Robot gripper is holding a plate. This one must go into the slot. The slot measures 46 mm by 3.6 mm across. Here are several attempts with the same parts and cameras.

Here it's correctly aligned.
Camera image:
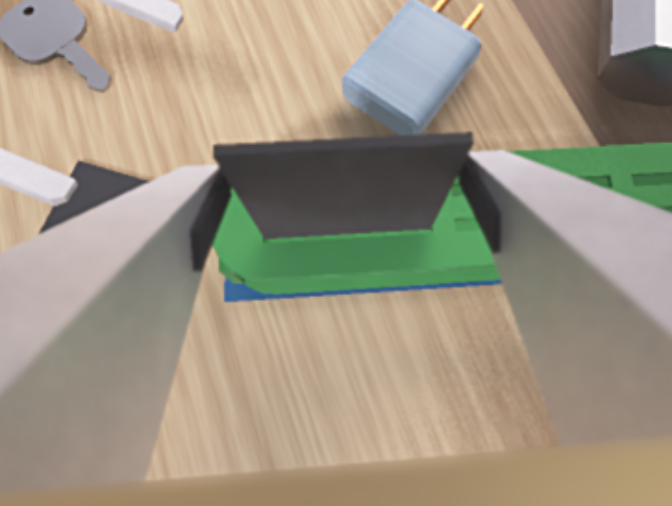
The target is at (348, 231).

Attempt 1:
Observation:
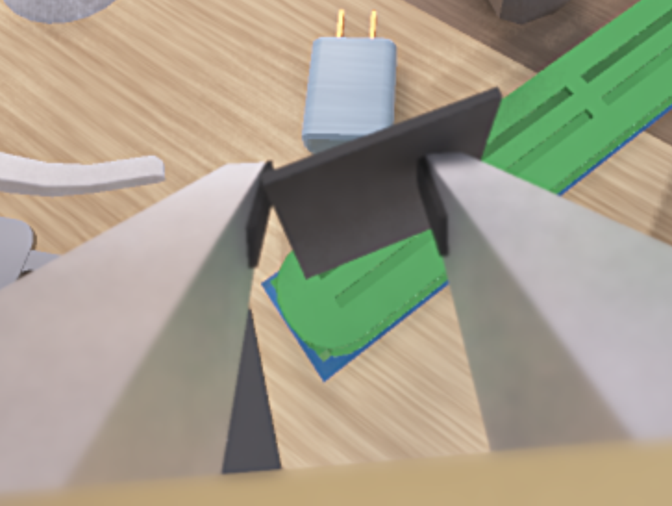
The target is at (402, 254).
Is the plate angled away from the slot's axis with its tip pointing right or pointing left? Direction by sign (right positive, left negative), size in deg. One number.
+1

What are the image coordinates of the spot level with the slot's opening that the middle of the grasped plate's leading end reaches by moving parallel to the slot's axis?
(382, 256)
